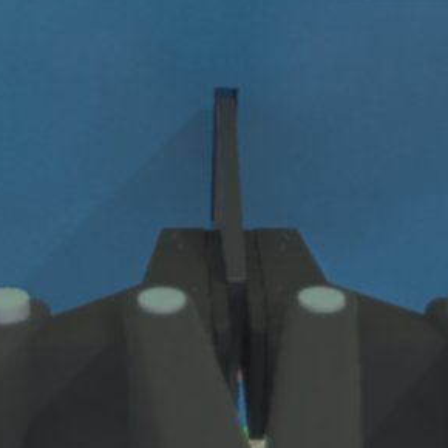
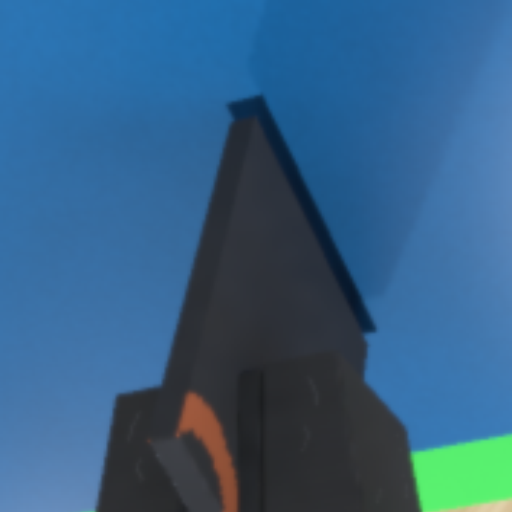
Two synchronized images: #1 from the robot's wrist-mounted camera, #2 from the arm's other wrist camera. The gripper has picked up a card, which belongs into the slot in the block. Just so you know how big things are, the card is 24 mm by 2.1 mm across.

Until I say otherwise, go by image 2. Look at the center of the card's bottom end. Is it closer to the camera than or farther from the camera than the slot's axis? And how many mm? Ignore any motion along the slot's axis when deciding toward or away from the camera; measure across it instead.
0.0 mm
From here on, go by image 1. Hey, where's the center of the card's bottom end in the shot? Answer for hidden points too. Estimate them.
(223, 171)
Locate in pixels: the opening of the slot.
(223, 162)
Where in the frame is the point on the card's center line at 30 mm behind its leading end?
(231, 340)
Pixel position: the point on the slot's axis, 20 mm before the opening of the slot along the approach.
(228, 268)
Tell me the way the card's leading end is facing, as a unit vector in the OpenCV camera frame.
[-0.05, -0.65, 0.76]
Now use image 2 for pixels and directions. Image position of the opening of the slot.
(304, 221)
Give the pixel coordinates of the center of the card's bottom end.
(301, 235)
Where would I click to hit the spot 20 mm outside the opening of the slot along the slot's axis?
(269, 408)
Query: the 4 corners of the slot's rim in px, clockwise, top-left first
(225, 103), (262, 94), (378, 331), (343, 338)
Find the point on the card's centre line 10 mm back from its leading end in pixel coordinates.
(285, 325)
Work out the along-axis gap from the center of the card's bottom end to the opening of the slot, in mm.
1.7 mm
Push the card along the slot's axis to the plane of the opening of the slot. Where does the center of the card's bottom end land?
(304, 221)
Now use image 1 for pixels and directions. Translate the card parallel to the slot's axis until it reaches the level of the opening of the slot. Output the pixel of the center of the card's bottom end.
(223, 162)
